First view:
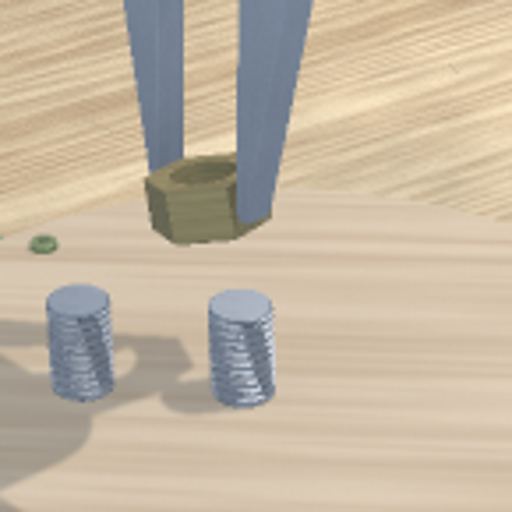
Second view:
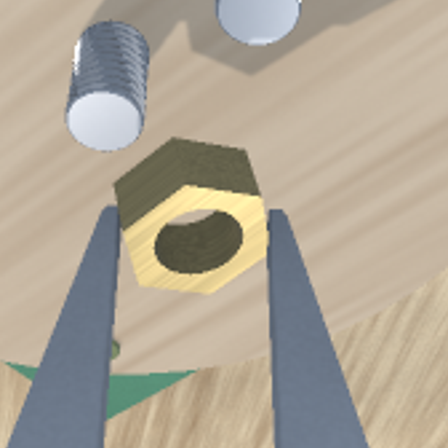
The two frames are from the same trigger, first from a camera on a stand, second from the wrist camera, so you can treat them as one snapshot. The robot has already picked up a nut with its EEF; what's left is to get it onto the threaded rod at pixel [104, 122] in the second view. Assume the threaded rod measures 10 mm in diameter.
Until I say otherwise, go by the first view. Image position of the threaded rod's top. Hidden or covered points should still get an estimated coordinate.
(240, 303)

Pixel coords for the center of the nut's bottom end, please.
(212, 225)

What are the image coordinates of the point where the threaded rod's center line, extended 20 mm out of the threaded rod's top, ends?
(235, 185)

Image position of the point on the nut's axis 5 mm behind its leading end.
(206, 194)

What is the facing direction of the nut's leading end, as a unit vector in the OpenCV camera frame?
[0.19, 0.96, 0.20]

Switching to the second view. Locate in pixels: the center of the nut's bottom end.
(185, 192)

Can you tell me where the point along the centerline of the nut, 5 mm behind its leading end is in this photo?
(193, 221)

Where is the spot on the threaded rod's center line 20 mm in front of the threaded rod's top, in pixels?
(90, 236)

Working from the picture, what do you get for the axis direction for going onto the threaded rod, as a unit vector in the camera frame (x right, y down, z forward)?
[0.02, -0.68, 0.73]

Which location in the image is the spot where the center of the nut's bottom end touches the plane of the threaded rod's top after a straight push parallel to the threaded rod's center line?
(186, 150)

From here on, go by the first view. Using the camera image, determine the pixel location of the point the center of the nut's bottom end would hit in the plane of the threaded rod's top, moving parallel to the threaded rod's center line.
(214, 269)

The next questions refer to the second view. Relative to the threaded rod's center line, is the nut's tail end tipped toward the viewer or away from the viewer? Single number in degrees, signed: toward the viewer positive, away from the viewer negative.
0

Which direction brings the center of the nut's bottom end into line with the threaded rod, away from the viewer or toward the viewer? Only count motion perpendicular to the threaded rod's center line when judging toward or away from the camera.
Toward

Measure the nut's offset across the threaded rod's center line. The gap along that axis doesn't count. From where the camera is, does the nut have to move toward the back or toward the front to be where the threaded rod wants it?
front

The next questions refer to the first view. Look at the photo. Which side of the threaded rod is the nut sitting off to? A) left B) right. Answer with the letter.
A

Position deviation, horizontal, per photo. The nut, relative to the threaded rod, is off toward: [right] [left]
Left
